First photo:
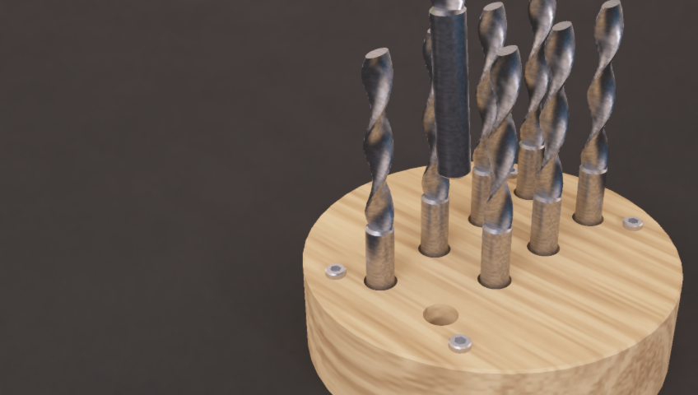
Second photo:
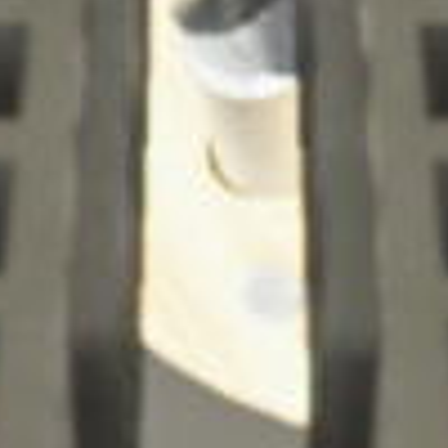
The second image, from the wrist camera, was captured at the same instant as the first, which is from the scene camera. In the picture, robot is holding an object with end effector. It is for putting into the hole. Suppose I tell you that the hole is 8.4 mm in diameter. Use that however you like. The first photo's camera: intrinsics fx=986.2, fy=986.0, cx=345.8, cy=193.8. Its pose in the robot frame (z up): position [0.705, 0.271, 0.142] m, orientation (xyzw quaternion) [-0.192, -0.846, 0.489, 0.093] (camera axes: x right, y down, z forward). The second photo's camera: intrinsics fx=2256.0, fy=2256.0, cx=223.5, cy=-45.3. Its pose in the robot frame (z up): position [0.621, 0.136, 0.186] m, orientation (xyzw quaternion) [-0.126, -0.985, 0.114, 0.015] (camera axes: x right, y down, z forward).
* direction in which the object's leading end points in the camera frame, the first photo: [0.09, 0.87, 0.49]
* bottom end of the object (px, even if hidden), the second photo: (271, 148)
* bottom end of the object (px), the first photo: (454, 172)

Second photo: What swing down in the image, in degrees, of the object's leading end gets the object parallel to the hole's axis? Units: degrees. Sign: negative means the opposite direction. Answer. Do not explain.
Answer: -1

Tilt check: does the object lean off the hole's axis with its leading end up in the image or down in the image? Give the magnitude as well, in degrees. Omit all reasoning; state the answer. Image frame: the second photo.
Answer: down, 1 degree
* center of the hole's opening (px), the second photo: (254, 149)
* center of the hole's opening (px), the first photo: (440, 314)
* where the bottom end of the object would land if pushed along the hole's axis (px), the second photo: (261, 220)
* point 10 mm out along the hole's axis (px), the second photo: (255, 131)

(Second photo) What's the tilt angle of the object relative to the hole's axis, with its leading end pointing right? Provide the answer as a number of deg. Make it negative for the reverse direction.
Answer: 3

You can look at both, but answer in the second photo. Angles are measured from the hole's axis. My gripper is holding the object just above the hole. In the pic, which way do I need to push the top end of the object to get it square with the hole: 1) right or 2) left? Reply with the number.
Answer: 1
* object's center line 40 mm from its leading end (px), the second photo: (243, 6)

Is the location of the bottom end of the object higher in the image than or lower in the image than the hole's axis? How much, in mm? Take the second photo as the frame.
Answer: lower, 5.9 mm

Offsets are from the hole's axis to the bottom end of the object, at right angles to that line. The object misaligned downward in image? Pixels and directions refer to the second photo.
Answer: Yes
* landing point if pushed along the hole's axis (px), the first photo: (449, 329)

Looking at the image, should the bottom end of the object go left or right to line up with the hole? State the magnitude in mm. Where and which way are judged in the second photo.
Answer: left, 0.6 mm
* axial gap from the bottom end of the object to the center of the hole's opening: 41.3 mm
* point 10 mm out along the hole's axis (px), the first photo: (441, 279)
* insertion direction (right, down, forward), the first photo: [0.03, 0.86, 0.50]

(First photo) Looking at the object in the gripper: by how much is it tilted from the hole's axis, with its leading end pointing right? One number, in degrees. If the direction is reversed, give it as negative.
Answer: 3

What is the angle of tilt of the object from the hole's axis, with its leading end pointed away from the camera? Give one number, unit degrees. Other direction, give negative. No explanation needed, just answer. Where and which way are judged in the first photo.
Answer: -1
